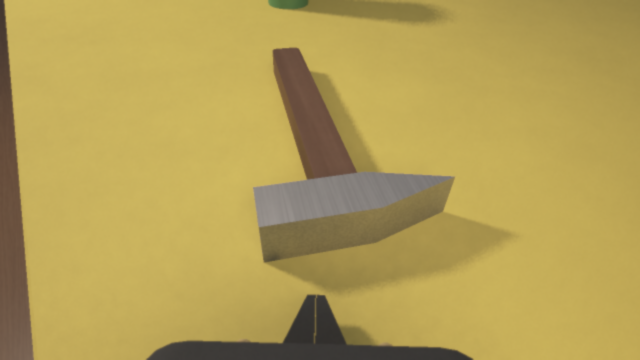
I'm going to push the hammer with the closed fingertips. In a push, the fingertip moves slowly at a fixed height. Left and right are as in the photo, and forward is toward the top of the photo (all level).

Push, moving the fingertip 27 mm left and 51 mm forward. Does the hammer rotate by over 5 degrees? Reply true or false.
true

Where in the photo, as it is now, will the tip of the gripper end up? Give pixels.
(262, 206)

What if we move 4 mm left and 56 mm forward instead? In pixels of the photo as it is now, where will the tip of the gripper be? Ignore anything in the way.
(309, 200)

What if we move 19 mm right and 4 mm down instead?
(362, 306)
